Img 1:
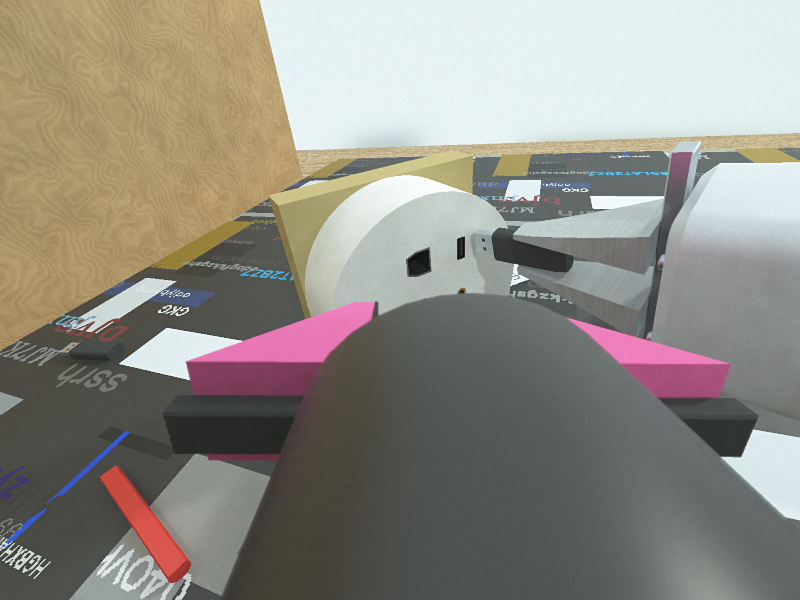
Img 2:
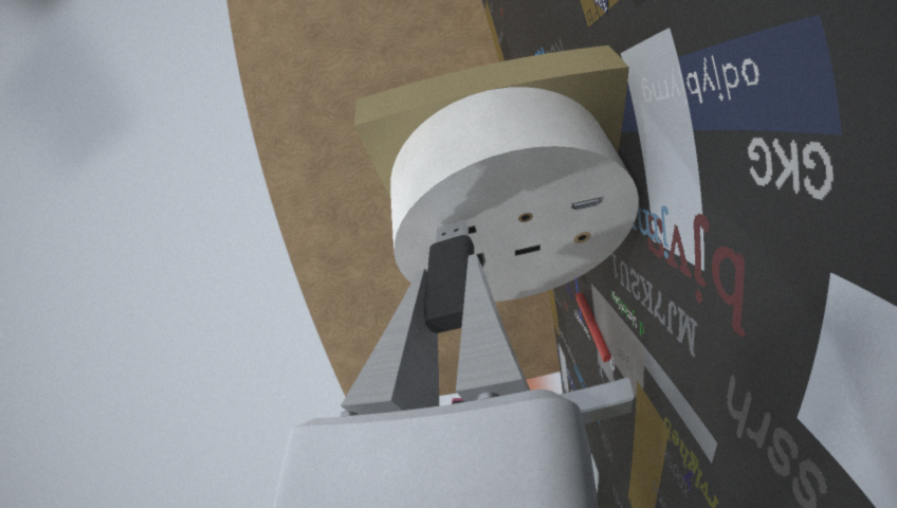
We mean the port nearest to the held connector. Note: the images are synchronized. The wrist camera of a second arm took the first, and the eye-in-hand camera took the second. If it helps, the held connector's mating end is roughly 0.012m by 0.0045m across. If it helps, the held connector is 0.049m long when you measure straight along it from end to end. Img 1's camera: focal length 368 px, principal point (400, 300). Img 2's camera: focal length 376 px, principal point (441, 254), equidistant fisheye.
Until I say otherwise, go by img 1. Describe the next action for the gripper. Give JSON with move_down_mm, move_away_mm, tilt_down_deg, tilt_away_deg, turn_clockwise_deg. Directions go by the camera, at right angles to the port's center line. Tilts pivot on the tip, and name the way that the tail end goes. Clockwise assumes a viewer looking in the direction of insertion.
{"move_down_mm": 7.3, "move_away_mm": -5.1, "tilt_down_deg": 14, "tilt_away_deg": -10, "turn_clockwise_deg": 10}
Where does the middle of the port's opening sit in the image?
(461, 248)
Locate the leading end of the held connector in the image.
(477, 240)
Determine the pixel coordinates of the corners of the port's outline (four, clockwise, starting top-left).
(456, 238), (464, 235), (464, 257), (457, 260)
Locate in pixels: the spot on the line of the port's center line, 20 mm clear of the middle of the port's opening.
(486, 261)
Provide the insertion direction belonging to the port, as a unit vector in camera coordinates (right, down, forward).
[-0.49, -0.44, 0.75]
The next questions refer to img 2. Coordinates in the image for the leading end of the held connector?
(452, 227)
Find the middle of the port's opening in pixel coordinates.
(461, 232)
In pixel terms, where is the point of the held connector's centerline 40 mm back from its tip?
(450, 302)
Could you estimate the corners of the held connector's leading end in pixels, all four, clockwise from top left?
(436, 227), (464, 218), (468, 227), (441, 235)
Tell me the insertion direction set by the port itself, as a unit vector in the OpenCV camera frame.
[-0.12, -0.83, 0.55]
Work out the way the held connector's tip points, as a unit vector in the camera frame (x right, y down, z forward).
[0.04, -0.66, 0.75]
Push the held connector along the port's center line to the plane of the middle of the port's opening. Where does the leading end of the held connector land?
(451, 221)
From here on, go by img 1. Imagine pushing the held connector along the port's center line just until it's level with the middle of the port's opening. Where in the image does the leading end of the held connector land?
(473, 239)
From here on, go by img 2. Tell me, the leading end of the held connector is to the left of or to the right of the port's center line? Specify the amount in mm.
Left, 3 mm
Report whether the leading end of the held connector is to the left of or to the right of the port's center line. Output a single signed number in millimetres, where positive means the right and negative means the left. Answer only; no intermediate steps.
-3
